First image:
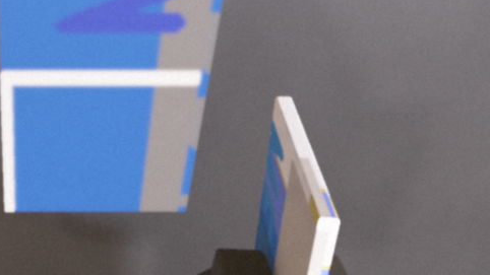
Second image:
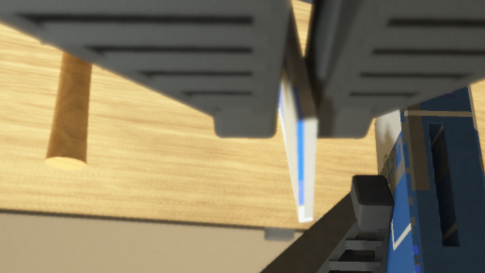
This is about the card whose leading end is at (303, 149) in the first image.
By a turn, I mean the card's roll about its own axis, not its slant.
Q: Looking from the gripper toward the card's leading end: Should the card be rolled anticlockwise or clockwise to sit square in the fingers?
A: Clockwise
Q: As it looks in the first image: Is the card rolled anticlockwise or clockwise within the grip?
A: Clockwise
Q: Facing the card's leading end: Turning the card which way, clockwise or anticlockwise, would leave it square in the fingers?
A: Anticlockwise
